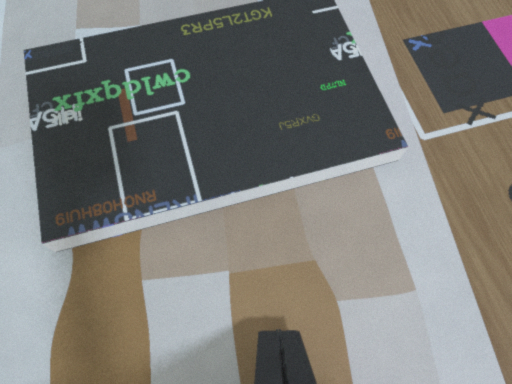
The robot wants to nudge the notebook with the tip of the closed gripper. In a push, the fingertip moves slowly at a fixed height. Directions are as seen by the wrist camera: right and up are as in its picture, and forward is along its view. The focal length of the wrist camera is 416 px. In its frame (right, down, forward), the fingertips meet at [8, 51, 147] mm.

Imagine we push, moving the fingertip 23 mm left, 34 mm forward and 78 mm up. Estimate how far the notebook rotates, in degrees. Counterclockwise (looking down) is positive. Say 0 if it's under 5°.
0
